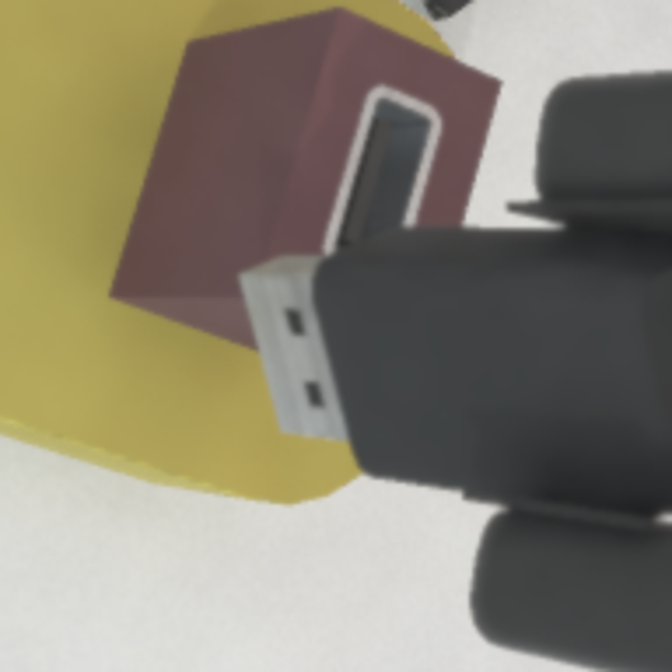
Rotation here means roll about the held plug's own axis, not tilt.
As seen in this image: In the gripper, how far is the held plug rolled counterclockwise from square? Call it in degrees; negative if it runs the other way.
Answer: 29
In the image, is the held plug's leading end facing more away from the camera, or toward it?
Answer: Away
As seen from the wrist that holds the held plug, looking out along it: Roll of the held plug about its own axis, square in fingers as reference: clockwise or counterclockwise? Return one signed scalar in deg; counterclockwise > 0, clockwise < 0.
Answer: 29
